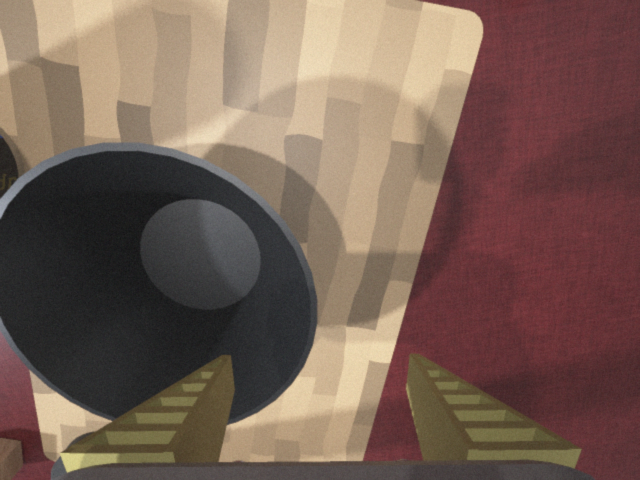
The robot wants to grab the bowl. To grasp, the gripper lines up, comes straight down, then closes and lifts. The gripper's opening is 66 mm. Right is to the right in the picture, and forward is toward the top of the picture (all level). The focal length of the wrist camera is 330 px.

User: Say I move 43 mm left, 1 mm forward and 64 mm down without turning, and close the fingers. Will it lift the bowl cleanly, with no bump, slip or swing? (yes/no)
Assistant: no

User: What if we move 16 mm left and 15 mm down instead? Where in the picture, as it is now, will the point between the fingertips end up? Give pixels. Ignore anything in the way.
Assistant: (281, 346)
